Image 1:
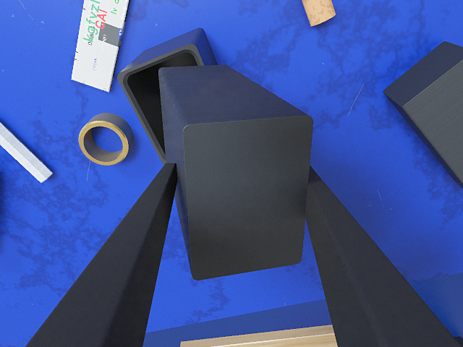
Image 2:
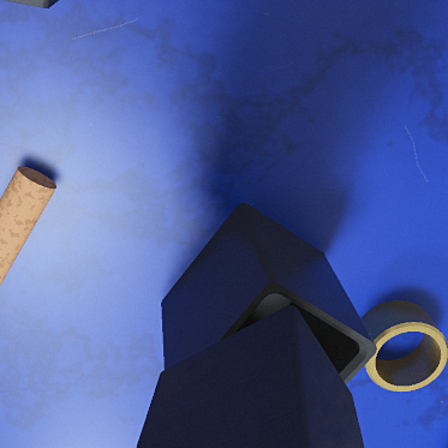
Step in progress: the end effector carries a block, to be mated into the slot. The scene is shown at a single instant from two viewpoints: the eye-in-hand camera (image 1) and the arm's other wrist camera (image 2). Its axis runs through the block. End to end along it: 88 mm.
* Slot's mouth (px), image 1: [178, 109]
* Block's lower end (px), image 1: [196, 114]
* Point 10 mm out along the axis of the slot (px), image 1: [175, 116]
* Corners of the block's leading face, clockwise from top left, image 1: [157, 67], [228, 64], [229, 154], [166, 161]
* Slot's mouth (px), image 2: [270, 378]
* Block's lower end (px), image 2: [253, 386]
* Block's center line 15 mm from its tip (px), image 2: [252, 418]
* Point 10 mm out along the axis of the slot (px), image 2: [277, 402]
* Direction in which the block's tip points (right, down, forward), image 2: [0.16, -0.19, 0.97]
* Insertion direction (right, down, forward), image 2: [-0.03, -0.34, 0.94]
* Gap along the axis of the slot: 11.8 mm
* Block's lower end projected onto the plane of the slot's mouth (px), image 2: [247, 358]
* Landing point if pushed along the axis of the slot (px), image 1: [198, 106]
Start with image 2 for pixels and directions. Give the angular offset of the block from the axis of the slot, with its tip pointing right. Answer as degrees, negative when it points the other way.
9
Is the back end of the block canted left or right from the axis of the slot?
Left
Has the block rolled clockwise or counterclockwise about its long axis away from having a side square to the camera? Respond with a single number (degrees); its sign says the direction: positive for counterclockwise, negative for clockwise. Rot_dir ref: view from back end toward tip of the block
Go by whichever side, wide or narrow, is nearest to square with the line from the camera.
34
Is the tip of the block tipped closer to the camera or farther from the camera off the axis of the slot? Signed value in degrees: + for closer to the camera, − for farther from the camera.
-12
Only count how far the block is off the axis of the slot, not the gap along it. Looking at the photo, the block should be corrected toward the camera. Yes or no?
No
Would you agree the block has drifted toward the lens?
Yes
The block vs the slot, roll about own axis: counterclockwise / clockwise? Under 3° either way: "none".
Clockwise
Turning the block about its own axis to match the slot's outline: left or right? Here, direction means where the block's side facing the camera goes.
Left
